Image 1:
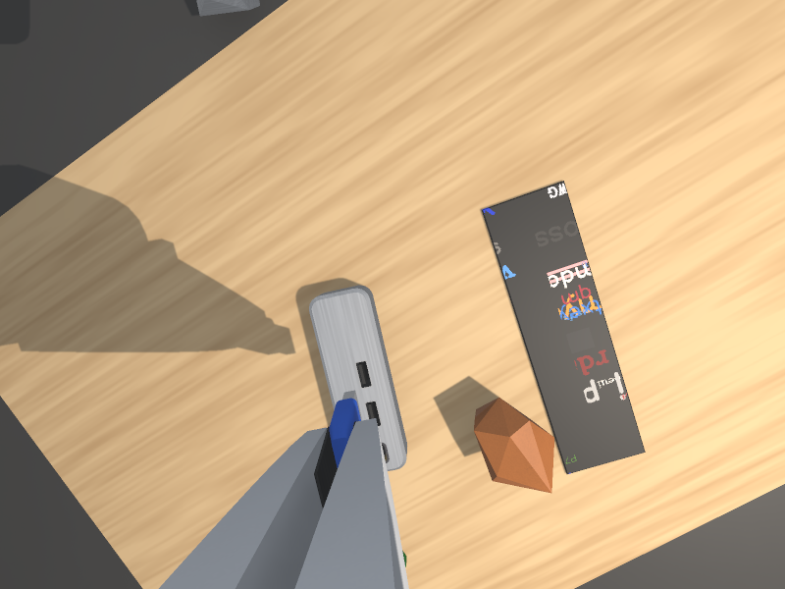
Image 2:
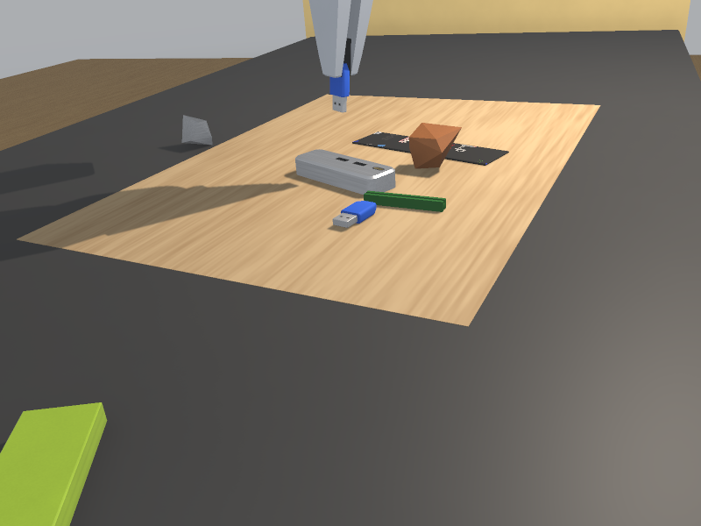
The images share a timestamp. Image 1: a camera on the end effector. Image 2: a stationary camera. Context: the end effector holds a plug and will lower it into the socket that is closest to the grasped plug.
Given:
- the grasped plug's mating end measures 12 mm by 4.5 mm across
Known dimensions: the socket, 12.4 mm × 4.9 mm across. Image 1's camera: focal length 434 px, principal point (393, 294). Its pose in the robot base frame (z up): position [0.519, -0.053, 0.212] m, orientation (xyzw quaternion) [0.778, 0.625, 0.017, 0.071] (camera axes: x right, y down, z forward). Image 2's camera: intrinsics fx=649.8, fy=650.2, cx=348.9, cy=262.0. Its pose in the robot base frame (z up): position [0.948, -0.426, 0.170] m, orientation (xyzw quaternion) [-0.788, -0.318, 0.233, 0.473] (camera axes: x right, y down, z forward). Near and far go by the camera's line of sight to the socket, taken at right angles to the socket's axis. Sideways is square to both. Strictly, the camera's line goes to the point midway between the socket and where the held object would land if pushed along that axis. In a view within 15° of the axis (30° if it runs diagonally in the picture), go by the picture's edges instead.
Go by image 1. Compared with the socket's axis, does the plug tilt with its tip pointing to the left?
Yes
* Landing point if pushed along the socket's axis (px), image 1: (365, 374)
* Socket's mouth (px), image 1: (363, 374)
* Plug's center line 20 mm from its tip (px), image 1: (348, 430)
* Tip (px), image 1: (353, 405)
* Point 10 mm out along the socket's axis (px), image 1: (360, 381)
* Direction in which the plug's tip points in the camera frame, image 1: [-0.01, -0.17, 0.99]
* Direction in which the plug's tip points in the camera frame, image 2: [-0.02, 0.90, 0.44]
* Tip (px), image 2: (339, 110)
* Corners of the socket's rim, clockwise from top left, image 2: (334, 158), (339, 157), (349, 160), (345, 161)
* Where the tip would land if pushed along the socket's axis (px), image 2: (342, 159)
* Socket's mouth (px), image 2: (342, 159)

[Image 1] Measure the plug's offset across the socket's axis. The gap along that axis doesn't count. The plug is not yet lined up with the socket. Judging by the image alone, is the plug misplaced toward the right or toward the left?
Toward the right
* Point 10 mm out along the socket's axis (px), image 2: (341, 147)
